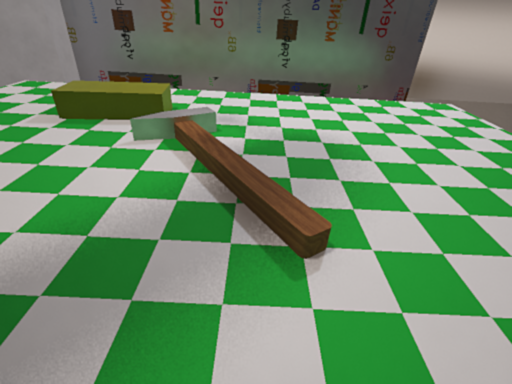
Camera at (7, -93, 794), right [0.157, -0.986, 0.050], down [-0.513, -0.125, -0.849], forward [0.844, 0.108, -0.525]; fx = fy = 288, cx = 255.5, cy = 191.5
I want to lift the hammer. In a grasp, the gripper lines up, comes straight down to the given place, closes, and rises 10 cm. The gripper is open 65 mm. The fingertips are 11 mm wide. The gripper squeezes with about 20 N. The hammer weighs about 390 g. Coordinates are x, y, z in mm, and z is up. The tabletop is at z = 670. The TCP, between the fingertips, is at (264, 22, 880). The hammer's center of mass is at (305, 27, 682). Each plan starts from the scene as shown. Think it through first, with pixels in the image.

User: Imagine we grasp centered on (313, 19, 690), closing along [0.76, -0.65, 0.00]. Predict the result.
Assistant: Open fingertips: (169, 124) and (220, 114)
Their height above the table: 20 mm
Way in: clear.
The fingers overlap it by 4 mm from their tips.
They meet a corner or a slope.
That's too steep for friction to hold.
Answer: It slips out as the fingers close.

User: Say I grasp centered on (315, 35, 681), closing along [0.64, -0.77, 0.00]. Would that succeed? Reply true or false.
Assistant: Open fingertips: (154, 128) and (209, 121)
Their height above the table: 11 mm
Way in: a finger hits the hammer at (211, 109).
Answer: false

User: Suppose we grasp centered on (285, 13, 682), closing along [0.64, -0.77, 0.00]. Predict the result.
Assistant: Open fingertips: (162, 139) and (221, 131)
Their height above the table: 12 mm
Way in: clear.
The fingers overlap it by 6 mm from their tips.
Width at the pads: 21 mm
Once gripped, the pads press on it head-on.
Weight: about 390 g
Center of mass: (187, 127), 25 mm horizontally from the middle of where it's gripped
The pads can hold that.
Answer: It's held firmly, and lifts cleanly.
